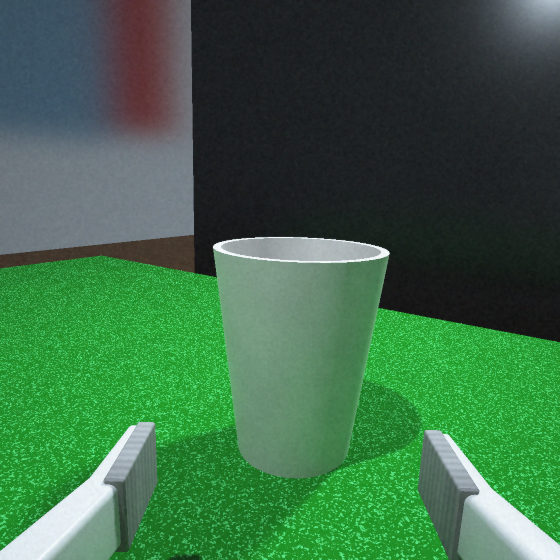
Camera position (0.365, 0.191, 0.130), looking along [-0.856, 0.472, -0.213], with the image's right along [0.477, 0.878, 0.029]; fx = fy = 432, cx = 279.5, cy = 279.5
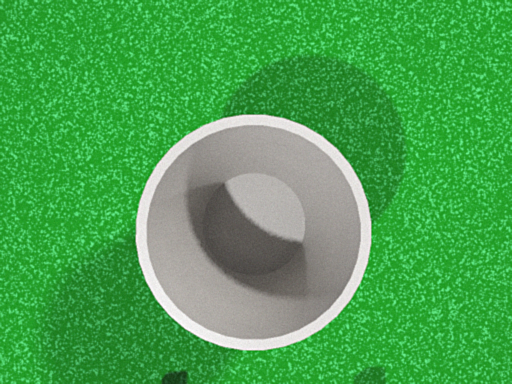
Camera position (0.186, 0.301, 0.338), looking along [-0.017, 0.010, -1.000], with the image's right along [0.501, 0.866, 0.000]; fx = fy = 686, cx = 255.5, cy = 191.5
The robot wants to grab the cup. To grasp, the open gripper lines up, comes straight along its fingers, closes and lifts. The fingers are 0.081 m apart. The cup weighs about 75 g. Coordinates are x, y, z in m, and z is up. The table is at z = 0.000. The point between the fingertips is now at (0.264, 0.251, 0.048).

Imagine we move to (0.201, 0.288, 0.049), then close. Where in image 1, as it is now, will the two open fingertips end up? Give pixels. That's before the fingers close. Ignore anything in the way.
(203, 357) and (375, 362)

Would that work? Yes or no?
Yes

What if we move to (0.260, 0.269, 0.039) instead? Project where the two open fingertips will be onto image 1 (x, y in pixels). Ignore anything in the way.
(206, 457) and (445, 464)

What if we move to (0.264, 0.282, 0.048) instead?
(247, 429) and (485, 435)
